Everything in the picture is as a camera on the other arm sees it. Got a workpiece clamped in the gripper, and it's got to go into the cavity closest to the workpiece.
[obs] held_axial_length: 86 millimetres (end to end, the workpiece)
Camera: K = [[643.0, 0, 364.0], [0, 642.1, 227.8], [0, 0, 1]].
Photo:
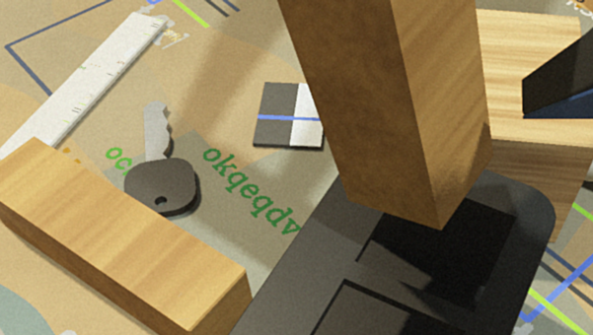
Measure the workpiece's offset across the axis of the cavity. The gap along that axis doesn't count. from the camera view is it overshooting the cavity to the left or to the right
to the left
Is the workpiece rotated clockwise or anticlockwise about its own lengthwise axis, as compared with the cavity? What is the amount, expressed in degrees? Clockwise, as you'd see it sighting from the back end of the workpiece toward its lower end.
Clockwise, 6.8°
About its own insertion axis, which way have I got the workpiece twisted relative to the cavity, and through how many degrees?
Clockwise, through 6.8 degrees.
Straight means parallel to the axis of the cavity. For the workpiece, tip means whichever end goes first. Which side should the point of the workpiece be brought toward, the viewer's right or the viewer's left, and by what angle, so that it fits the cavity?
The viewer's left, 15.6°
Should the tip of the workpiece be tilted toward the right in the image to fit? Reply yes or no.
no
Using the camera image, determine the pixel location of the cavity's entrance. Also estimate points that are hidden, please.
[437, 238]
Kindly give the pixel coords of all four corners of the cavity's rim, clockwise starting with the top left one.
[406, 174], [516, 216], [473, 312], [354, 261]
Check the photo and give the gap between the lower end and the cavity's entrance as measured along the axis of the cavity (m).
0.019 m
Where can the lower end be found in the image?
[421, 180]
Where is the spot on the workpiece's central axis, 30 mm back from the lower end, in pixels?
[392, 57]
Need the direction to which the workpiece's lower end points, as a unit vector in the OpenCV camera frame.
[0.23, 0.67, 0.71]
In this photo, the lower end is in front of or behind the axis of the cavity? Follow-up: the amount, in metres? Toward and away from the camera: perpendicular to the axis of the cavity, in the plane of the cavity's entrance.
Behind, 0.001 m
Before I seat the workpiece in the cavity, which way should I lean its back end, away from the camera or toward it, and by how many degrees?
Toward the camera, by 4.8 degrees.
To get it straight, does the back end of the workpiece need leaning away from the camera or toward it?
Toward the camera
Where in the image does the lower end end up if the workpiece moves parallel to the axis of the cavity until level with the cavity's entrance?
[413, 232]
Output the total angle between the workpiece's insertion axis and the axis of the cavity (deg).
16.3°
